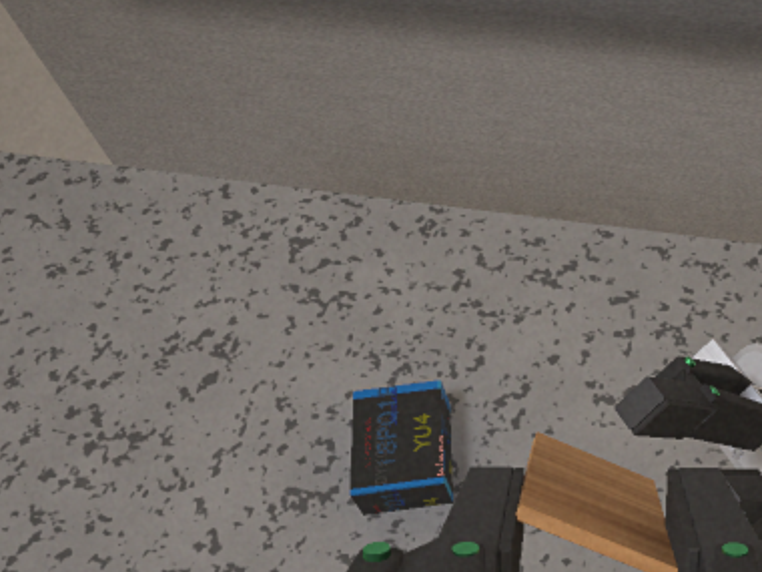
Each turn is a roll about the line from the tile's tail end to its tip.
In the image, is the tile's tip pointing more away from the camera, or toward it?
away

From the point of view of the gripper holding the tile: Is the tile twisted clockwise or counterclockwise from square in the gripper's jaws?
clockwise

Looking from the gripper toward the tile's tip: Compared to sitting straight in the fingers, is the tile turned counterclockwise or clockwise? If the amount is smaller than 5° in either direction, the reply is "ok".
clockwise

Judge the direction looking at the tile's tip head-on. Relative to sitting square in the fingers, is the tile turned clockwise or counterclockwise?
counterclockwise
